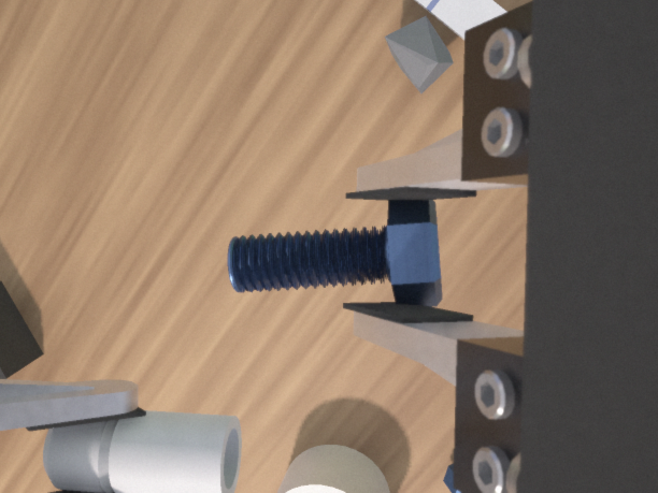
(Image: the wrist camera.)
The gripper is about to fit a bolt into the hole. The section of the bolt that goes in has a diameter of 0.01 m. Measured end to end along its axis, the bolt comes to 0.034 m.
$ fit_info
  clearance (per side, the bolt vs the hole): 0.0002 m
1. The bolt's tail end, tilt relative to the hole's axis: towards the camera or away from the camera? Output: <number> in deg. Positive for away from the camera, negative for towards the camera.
-3

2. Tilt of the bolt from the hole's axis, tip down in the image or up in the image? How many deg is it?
down, 5°

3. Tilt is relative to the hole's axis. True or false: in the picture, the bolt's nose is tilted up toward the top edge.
False

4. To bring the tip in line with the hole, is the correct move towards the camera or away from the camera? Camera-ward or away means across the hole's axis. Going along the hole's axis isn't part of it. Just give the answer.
away

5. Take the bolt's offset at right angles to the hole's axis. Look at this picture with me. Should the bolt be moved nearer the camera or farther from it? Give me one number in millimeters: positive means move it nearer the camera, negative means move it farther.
-10.8 mm

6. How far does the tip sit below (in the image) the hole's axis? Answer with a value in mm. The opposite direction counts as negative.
-33.2

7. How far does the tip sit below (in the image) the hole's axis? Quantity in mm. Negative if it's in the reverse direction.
-33.2

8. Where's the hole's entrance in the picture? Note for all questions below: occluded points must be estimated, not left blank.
[231, 458]

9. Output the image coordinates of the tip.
[235, 264]

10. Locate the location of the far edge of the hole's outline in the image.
[238, 455]

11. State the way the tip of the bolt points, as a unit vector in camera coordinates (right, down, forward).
[-0.98, 0.07, 0.18]

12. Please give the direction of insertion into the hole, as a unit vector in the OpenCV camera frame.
[-0.99, -0.02, 0.14]

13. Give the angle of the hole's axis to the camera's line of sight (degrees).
76°

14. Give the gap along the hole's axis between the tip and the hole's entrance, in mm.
1.1 mm

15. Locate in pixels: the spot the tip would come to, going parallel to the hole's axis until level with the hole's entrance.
[229, 264]

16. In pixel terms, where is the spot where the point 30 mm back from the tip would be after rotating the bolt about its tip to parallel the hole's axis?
[413, 269]

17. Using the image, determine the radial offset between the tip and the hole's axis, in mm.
34.9 mm
